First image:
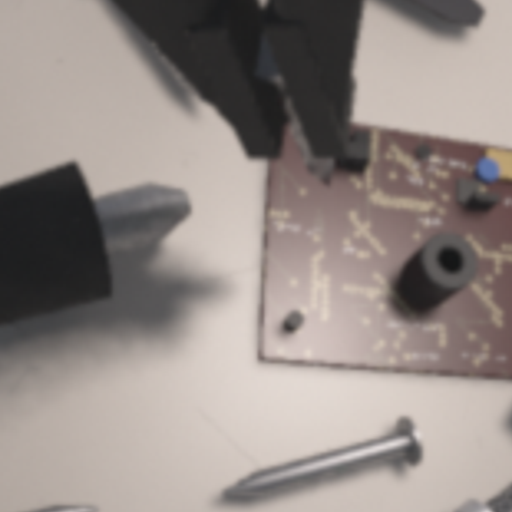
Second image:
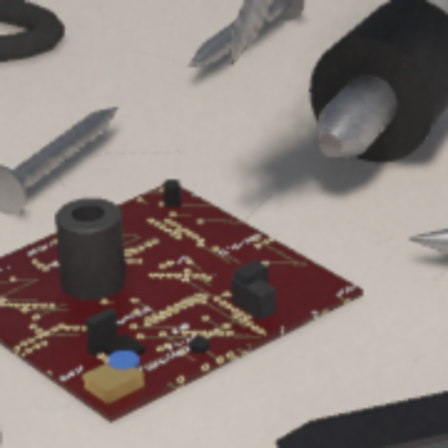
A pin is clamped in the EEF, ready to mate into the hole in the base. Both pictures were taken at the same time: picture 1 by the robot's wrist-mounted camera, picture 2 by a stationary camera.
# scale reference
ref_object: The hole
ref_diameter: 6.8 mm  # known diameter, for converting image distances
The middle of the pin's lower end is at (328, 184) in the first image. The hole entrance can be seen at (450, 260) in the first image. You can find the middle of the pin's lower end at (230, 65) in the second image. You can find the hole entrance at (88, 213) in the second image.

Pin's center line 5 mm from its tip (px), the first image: (323, 172)
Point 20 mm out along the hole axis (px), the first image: (486, 229)
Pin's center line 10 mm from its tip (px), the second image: (250, 18)
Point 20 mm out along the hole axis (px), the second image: (81, 122)
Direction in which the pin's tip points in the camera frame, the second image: [-0.37, 0.81, 0.45]
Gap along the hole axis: 22 mm
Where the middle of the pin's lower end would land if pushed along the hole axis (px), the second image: (232, 162)
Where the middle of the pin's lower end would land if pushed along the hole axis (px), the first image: (301, 223)

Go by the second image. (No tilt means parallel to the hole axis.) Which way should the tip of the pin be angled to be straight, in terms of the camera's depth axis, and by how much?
Away from the camera, 12°

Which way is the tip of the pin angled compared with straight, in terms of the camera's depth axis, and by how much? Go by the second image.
Toward the camera, 12°

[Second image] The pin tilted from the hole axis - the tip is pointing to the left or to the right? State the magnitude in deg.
Left, 25°

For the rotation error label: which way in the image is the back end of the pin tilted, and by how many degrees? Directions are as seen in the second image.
Right, 25°

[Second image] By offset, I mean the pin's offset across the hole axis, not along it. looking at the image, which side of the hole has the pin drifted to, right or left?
right

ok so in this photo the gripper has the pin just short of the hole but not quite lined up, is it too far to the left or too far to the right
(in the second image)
too far to the right

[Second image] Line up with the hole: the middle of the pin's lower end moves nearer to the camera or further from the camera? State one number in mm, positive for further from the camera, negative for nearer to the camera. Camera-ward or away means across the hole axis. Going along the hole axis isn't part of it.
-18

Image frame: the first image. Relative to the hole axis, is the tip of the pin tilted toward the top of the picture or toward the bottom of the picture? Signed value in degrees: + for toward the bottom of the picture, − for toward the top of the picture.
5

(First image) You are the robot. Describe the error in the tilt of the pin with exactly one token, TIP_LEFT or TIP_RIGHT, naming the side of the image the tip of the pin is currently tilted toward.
TIP_RIGHT

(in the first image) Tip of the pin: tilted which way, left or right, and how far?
27° to the right

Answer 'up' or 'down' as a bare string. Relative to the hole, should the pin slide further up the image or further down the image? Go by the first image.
down

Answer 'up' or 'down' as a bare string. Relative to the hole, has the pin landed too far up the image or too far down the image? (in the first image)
up

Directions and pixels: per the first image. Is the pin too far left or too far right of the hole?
left

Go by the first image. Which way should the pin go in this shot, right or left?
It should go right.
